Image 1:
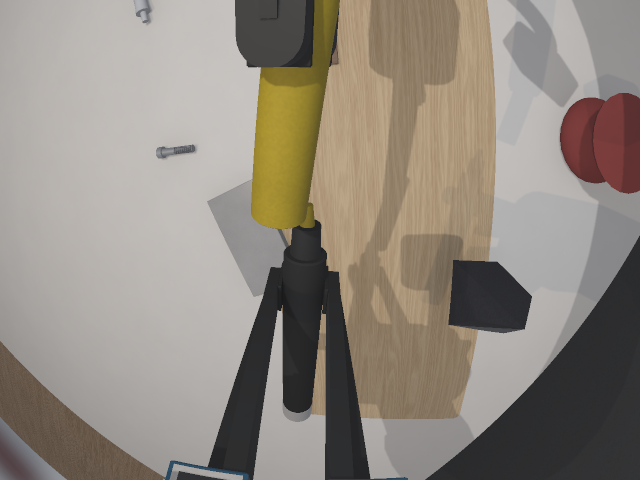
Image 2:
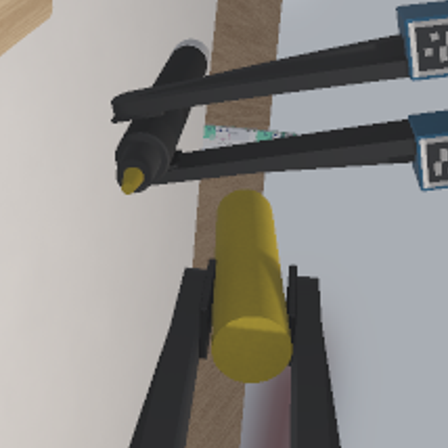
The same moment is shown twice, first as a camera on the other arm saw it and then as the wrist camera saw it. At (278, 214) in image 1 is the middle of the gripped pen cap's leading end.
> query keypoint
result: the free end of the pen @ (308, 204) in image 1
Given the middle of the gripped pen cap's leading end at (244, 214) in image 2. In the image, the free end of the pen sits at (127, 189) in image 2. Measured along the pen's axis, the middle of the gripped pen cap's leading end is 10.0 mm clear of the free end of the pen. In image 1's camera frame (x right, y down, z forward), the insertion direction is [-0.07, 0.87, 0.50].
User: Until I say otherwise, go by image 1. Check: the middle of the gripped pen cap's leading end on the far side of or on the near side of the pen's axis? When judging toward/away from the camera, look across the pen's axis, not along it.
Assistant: near side
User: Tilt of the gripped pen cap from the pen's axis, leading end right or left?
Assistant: left
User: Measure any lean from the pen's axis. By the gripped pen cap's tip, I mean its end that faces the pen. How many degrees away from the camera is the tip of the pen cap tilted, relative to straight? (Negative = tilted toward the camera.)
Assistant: 6°
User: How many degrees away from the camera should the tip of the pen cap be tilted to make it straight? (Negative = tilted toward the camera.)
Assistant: -6°
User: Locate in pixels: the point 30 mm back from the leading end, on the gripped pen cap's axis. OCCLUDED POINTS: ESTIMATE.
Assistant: (292, 84)
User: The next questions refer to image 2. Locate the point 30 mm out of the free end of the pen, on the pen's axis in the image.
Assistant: (98, 251)
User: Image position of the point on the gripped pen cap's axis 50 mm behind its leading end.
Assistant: (250, 331)
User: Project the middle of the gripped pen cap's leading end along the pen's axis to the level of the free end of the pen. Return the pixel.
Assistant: (247, 195)
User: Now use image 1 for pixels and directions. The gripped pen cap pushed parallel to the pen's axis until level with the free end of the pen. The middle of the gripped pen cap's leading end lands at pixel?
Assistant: (278, 250)
